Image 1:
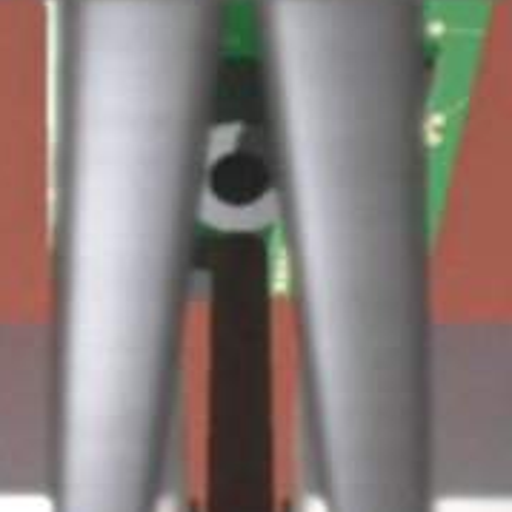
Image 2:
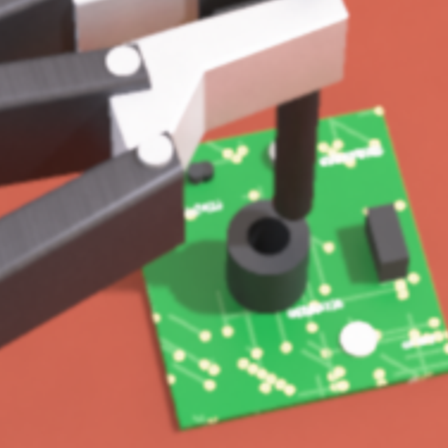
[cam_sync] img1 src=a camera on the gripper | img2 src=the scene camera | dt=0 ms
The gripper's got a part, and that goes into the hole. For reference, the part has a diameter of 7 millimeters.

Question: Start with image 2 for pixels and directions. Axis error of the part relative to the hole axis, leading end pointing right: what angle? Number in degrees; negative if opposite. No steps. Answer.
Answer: 0
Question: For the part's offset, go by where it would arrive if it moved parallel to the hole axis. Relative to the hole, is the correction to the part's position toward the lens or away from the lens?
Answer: Toward the lens
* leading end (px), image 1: [240, 255]
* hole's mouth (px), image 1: [238, 179]
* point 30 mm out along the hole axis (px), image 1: [238, 340]
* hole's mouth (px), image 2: [268, 236]
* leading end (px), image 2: [292, 202]
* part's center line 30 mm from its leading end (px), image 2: [297, 114]
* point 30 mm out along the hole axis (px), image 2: [271, 150]
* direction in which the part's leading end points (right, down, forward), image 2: [-0.04, 0.55, 0.83]
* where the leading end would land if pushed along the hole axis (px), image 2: [291, 228]
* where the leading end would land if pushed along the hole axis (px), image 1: [240, 210]
